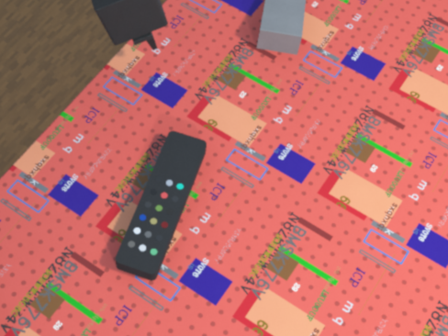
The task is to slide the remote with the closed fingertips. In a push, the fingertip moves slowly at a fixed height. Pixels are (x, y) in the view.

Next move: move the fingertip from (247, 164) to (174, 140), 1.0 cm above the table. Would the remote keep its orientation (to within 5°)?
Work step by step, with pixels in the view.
In the view, it goes mostly left.
The center of mass is at (162, 202).
The push's line passes above the center of mass.
Pushing left, above the center of mass, turns it counterclockwise.
Answer: No.
